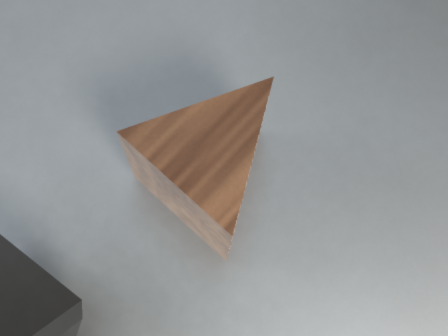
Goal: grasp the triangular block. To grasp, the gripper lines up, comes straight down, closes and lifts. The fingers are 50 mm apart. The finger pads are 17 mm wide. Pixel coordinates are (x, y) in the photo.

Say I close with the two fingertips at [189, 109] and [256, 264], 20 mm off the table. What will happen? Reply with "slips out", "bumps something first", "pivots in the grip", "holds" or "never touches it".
holds
